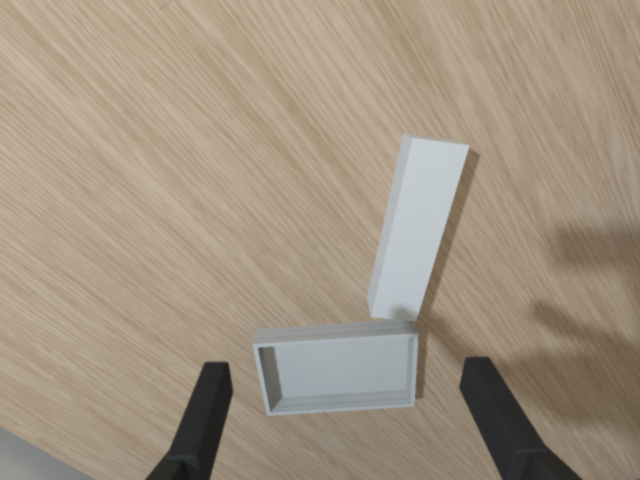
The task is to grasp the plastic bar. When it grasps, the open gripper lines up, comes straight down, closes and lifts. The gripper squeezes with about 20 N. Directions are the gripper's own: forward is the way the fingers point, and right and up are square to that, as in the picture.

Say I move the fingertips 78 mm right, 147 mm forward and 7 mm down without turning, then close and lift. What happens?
It's held firmly, and lifts cleanly.

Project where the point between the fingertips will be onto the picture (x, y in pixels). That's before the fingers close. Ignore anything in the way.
(428, 235)

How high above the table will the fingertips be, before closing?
17 mm

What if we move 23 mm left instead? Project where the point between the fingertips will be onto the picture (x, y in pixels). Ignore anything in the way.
(286, 376)

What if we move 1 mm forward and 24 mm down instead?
(345, 416)

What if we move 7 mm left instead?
(327, 375)

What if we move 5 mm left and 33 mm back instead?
(340, 462)

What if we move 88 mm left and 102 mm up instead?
(19, 92)

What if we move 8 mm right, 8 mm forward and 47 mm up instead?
(369, 257)

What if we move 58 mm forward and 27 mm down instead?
(337, 332)
